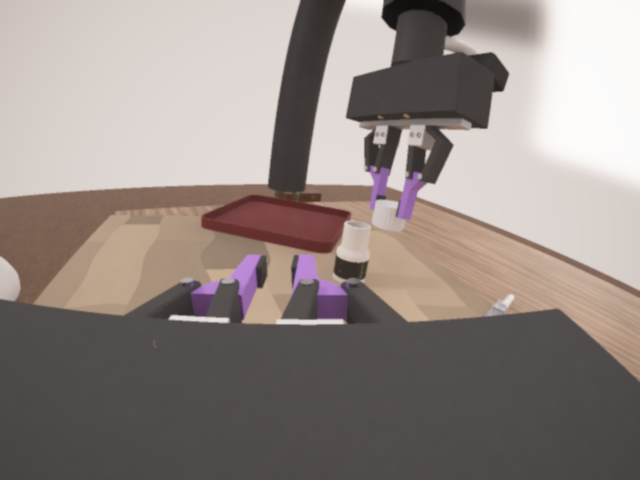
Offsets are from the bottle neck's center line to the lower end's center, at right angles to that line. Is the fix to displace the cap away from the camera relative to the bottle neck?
No

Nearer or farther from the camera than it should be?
farther

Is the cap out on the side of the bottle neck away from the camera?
Yes

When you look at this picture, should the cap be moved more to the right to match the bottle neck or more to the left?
left

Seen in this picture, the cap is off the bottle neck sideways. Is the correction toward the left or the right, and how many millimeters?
Toward the left, 25 mm
